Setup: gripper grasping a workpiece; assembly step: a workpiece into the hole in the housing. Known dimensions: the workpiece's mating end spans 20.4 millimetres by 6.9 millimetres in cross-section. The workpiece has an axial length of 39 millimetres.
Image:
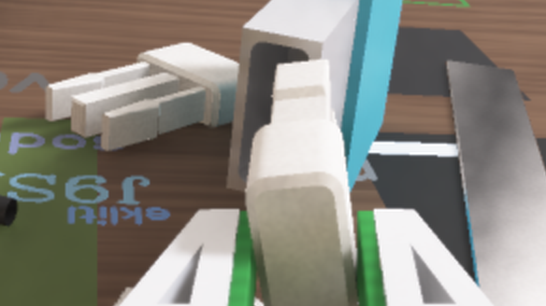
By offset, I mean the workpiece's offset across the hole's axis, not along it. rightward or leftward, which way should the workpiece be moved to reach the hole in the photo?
leftward

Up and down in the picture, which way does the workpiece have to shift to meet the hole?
Down

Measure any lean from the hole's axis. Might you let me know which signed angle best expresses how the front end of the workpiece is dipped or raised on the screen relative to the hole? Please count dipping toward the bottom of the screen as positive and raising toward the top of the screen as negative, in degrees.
-4°

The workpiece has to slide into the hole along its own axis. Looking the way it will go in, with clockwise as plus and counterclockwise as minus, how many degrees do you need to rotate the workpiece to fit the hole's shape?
+14°

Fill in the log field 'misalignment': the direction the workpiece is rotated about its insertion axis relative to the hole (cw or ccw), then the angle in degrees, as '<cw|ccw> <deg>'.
ccw 14

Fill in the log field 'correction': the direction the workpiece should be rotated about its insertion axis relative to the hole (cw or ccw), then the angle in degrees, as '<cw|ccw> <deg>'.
cw 14

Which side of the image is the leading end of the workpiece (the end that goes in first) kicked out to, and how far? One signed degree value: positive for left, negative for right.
12°

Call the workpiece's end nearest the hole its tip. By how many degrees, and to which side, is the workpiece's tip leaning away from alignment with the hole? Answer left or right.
12 degrees, left

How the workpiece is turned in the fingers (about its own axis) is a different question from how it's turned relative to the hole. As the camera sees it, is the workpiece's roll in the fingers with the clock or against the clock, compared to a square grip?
against the clock

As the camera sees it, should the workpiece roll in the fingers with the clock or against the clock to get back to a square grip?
with the clock

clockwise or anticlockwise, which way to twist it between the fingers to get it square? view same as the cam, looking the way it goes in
clockwise
